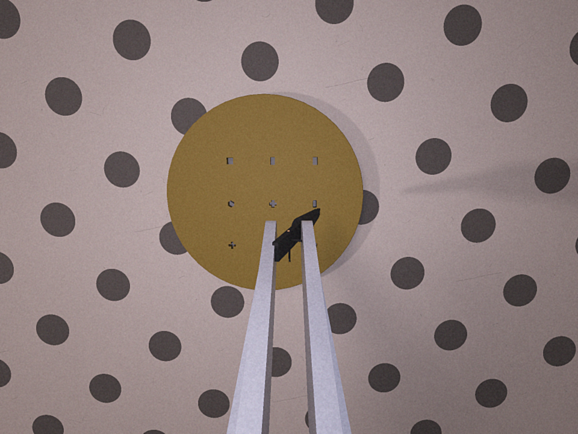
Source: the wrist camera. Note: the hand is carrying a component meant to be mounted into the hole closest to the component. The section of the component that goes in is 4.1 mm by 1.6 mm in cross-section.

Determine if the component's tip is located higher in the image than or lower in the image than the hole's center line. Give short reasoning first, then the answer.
Tip at [318, 211], hole at [314, 203]
Gap along the axis ≈ 23.3 mm
Pushed straight in, it lands at [315, 206]
Its miss has a component of 2.9 px toward the bottom of the picture
Scale that way ≈ 1.49 px/mm
Offset = 2.9 / 1.49 = 1.9 mm
Final answer: Lower

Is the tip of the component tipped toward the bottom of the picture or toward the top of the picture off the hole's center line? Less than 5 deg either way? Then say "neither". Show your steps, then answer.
Tip at [318, 211]
50 mm back along its center line: [290, 238]
If it were straight, that would be at [330, 226]
The difference has a component of 13.5 px toward the bottom of the picture
At about 2.23 px/mm, that's 13.5 / 2.23 = 6.1 mm
Its back end leans asin(6.1 / 50) = 7° that way, so its tip points toward the top of the picture
Final answer: Up

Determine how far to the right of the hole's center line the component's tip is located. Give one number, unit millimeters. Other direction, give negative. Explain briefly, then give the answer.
Tip at [318, 211], hole at [314, 203]
Gap along the axis ≈ 23.3 mm
Pushed straight in, it lands at [315, 206]
Its miss has a component of 0.8 px to the right
Scale that way ≈ 1.5 px/mm
Offset = 0.8 / 1.5 = 0.5 mm
Final answer: +0.5

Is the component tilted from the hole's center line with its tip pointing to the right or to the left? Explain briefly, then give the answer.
Tip at [318, 211]
50 mm back along its center line: [290, 238]
If it were straight, that would be at [330, 226]
The difference has a component of 39.1 px to the left
At about 2.27 px/mm, that's 39.1 / 2.27 = 17.2 mm
Its back end leans asin(17.2 / 50) = 20° that way, so its tip points to the right
Final answer: Right

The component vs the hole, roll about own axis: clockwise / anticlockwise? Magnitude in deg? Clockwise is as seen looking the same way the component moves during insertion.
Hard to tell from this view: somewhere between 31 deg clockwise and 8 deg anticlockwise. A closer look or another angle would help.
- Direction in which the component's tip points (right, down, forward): [0.34, -0.26, 0.90]
